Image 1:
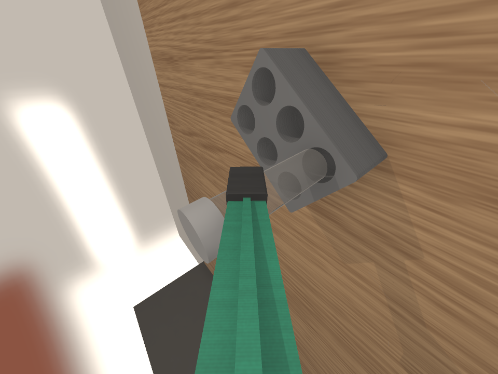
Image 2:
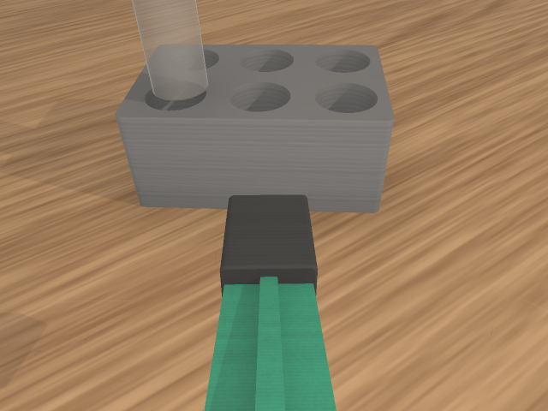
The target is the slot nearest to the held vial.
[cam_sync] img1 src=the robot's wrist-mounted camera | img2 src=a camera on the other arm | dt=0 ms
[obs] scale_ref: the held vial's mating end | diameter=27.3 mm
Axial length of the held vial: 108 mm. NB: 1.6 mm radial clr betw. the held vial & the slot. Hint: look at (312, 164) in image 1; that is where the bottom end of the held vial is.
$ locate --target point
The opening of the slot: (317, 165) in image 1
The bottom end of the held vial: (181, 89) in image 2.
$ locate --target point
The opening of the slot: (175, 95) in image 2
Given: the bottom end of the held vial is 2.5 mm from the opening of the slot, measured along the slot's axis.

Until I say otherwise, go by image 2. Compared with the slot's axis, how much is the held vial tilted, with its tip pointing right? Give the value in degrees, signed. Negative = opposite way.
1

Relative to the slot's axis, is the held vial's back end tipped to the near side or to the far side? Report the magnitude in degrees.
far side, 3°

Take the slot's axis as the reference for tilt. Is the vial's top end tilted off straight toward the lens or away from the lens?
Away from the lens, 3 degrees.

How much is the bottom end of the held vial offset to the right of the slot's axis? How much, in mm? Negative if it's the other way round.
3
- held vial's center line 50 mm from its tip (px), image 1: (269, 190)
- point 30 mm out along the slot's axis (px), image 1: (294, 178)
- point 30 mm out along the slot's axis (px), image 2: (165, 35)
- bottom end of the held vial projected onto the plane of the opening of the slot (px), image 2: (181, 93)
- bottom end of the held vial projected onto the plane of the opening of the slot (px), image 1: (314, 163)
